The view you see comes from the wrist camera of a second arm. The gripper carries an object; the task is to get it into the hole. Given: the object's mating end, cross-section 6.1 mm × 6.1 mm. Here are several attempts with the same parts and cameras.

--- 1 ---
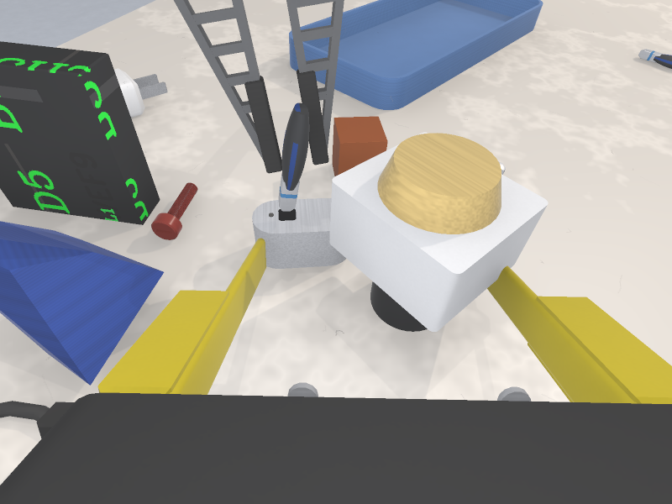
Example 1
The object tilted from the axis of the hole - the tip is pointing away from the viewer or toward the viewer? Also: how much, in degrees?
1° toward
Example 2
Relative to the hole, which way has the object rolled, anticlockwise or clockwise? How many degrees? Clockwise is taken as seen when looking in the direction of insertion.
2° anticlockwise
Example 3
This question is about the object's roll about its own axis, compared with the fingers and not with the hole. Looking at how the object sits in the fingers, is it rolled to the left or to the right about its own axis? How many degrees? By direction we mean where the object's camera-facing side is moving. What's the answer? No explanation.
0°
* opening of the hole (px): [287, 214]
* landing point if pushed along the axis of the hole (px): [286, 218]

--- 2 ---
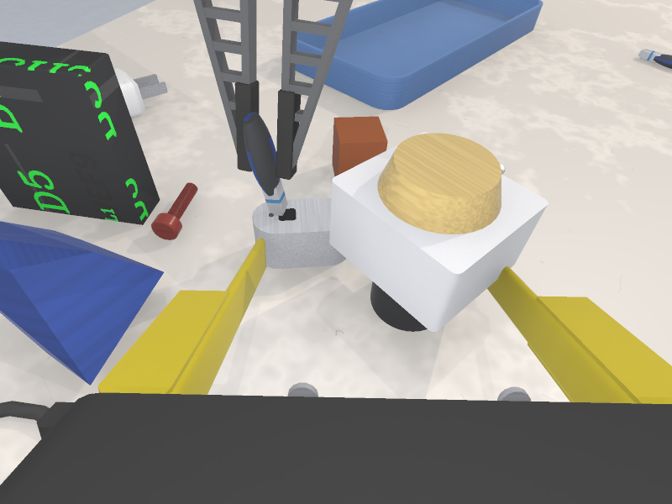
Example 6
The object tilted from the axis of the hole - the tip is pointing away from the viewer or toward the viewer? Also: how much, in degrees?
2° toward
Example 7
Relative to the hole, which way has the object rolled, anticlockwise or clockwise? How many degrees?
21° clockwise
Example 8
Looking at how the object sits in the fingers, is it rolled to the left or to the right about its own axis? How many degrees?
0°
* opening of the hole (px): [287, 214]
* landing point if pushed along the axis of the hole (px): [280, 213]

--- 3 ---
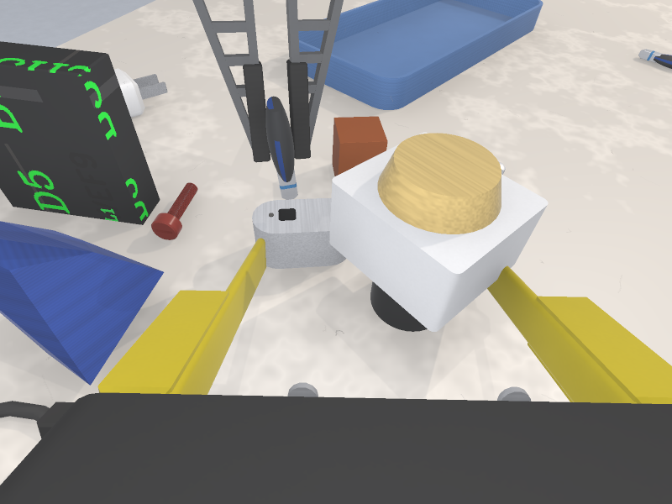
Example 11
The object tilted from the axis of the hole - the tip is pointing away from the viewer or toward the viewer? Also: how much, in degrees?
8° away
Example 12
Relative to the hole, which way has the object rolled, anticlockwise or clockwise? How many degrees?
5° anticlockwise
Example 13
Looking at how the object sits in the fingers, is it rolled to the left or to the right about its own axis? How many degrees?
0°
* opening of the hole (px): [287, 214]
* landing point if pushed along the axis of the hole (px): [290, 214]

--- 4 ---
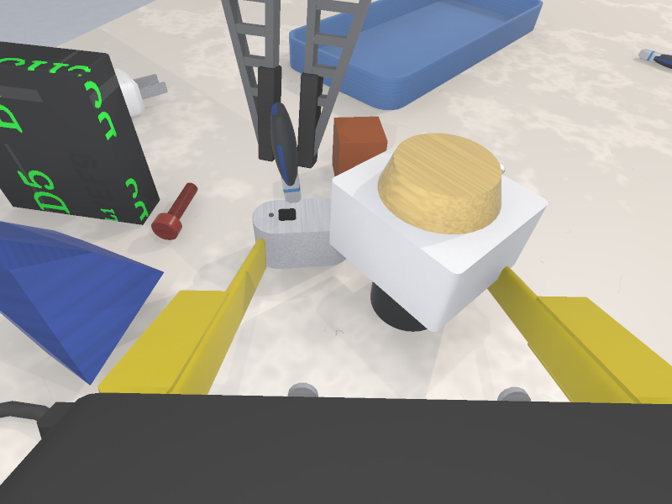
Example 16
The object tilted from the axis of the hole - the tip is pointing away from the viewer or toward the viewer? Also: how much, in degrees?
8° away
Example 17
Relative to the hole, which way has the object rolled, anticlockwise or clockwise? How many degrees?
1° clockwise
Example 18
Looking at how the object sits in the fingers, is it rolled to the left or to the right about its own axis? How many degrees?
19° right
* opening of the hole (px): [287, 214]
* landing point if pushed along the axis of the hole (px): [294, 211]

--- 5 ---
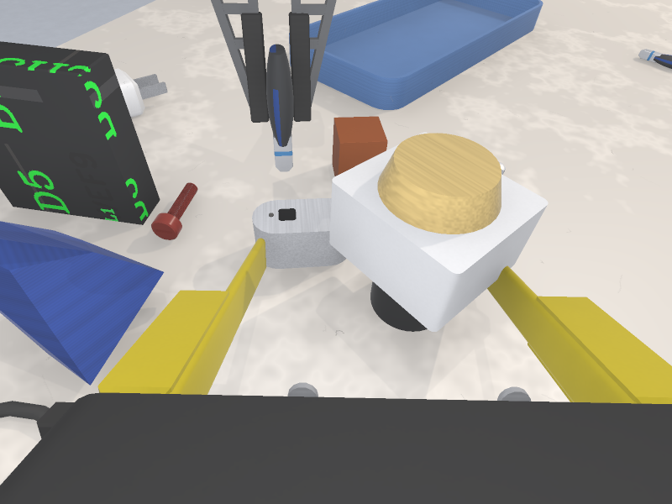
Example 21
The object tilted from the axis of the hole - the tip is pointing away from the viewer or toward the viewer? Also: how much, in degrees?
0°
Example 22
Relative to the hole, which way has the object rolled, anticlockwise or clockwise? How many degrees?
0°
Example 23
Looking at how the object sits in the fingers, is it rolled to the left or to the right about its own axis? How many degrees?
0°
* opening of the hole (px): [287, 214]
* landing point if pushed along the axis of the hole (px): [287, 214]

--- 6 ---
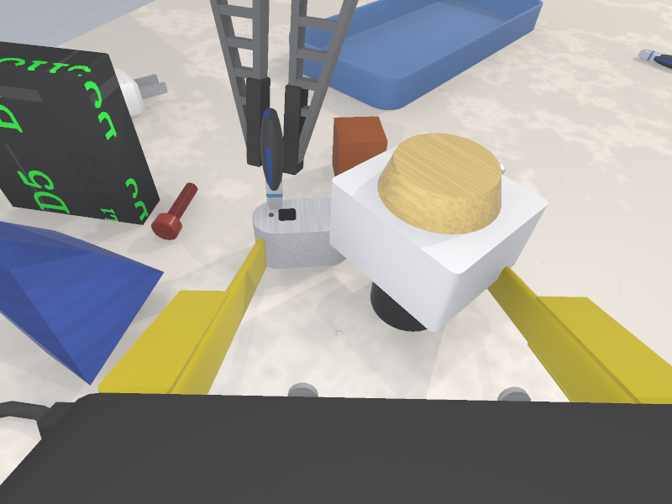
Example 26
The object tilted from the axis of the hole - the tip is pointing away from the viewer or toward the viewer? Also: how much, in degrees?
2° away
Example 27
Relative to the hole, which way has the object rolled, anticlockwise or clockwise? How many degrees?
0°
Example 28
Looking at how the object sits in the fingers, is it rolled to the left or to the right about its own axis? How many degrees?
25° right
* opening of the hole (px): [287, 214]
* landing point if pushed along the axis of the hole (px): [275, 206]

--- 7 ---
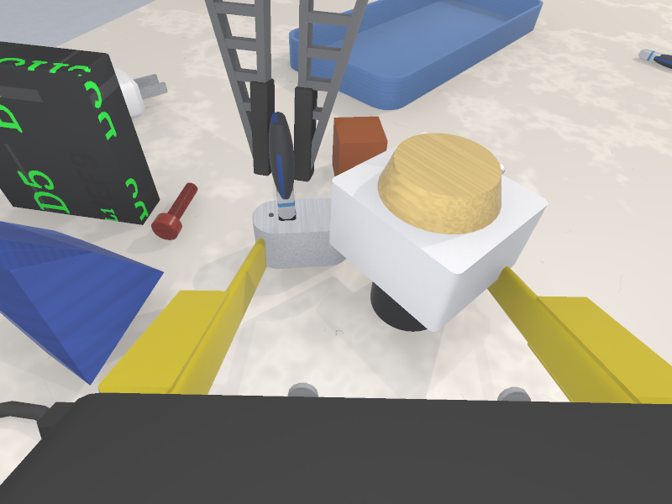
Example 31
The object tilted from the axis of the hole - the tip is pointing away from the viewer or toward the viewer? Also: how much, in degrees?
2° away
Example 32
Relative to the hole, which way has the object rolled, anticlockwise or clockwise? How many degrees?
3° anticlockwise
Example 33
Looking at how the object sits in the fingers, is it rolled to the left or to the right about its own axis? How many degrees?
21° right
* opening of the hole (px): [287, 214]
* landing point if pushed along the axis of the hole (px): [287, 224]

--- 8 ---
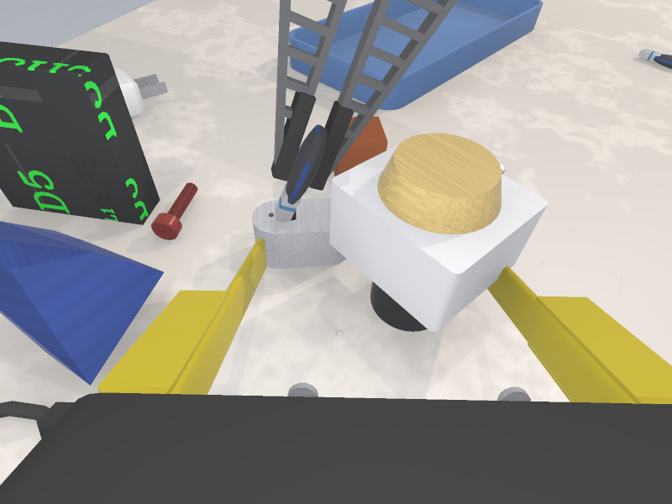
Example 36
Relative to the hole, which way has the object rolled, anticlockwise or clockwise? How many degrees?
0°
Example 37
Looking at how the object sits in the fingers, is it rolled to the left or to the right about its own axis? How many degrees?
0°
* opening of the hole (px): [287, 214]
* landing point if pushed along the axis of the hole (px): [281, 220]
